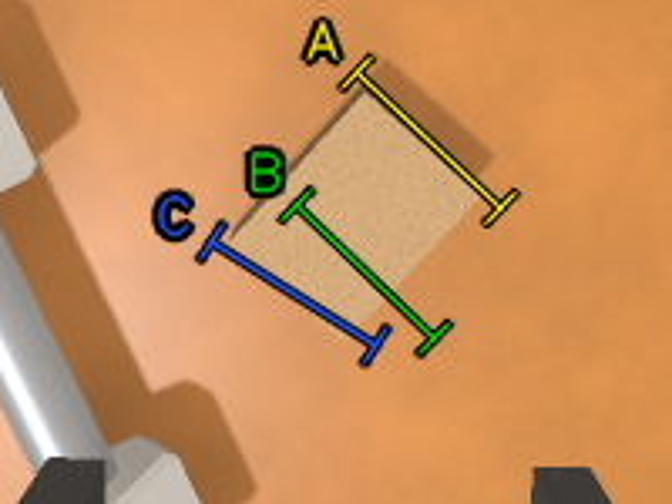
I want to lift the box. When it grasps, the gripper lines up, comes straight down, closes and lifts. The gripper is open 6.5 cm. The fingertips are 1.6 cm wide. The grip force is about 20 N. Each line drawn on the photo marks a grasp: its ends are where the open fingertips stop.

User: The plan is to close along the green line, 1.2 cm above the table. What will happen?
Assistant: A finger hits the box on the way in.
